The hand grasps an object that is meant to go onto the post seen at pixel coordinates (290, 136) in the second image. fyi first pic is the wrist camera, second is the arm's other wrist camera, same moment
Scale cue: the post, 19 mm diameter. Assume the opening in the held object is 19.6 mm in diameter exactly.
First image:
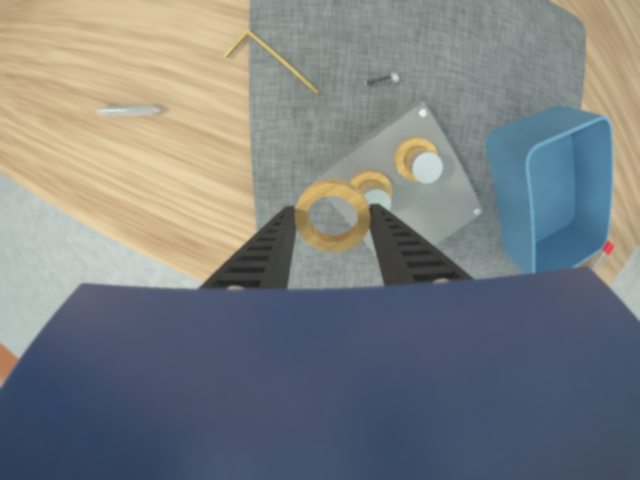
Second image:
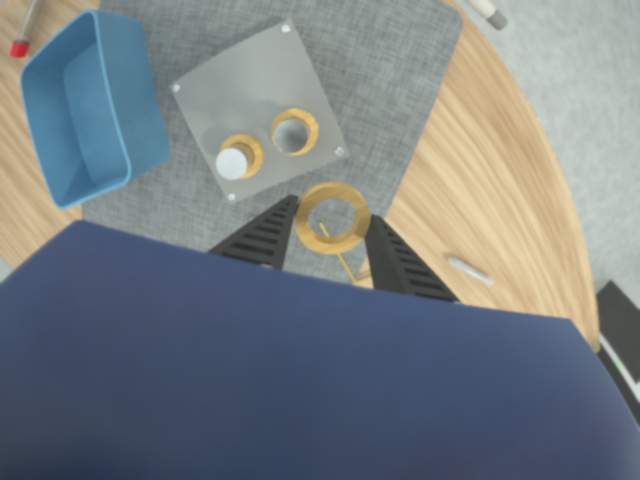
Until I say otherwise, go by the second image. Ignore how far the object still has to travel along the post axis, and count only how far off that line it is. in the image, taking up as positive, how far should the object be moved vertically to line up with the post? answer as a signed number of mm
+24 mm

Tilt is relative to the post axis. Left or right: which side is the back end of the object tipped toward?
Right

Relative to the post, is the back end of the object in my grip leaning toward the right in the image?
Yes

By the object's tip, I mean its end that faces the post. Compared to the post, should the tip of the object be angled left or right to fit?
Right.

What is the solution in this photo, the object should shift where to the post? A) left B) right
A

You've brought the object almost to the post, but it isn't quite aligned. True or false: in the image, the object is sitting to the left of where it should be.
False

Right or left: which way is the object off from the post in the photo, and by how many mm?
Right, 21 mm
